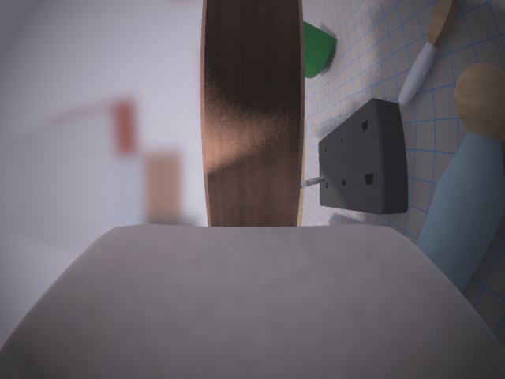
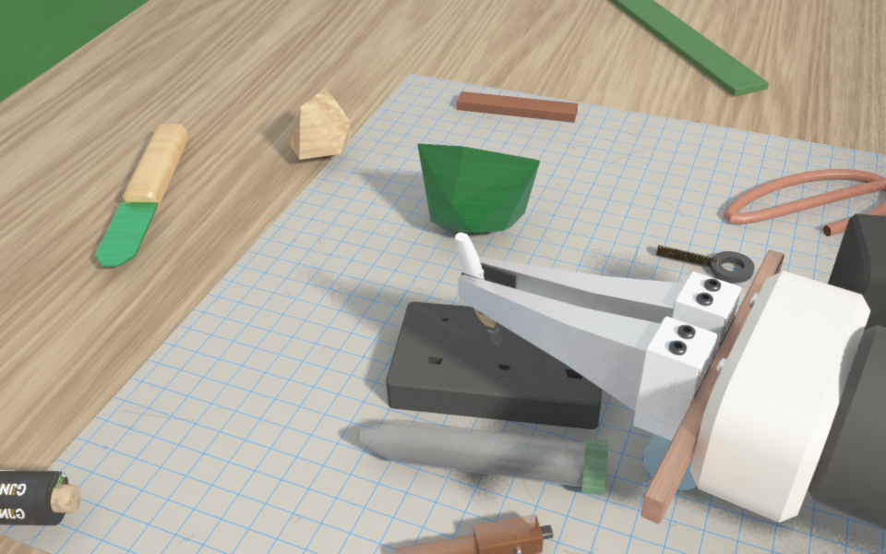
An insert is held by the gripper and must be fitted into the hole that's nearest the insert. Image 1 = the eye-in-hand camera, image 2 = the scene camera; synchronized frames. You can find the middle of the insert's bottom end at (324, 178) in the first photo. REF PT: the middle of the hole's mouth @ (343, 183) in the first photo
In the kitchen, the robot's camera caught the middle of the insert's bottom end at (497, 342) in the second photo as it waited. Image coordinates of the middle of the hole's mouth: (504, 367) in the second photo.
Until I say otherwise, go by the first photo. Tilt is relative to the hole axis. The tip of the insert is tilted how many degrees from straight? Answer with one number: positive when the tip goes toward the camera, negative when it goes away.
+9°
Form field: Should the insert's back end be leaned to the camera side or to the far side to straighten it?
The back end should be leaned 9° to the camera side.
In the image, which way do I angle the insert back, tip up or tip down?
Tip down
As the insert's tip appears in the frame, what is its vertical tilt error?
Tip tilted up
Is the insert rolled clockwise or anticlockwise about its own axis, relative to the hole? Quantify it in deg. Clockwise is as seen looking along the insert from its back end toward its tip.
Can't tell exactly from this view: probably between 34 degrees clockwise and 4 degrees clockwise. I'd look again from closer, or from another side.
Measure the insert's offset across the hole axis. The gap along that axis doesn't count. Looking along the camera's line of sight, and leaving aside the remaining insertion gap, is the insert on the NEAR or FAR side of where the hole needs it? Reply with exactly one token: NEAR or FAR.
FAR
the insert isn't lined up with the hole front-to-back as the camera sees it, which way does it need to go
forward, toward the camera
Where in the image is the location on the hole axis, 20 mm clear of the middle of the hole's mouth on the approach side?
(311, 182)
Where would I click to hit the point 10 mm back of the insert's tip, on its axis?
(307, 183)
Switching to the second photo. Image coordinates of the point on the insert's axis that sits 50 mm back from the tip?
(472, 268)
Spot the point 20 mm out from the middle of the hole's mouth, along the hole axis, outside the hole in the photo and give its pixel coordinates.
(505, 331)
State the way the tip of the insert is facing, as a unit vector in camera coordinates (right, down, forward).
[0.22, 0.59, 0.78]
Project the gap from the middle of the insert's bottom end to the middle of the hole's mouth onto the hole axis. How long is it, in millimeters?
11 mm
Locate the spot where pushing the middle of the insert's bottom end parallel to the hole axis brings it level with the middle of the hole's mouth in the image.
(496, 362)
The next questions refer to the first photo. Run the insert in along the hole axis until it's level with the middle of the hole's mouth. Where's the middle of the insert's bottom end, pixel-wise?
(341, 179)
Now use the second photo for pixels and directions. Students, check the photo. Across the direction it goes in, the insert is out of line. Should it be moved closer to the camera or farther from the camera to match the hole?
Closer
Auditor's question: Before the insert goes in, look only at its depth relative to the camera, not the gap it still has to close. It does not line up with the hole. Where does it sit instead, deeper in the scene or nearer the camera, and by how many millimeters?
Deeper in the scene, 3 mm
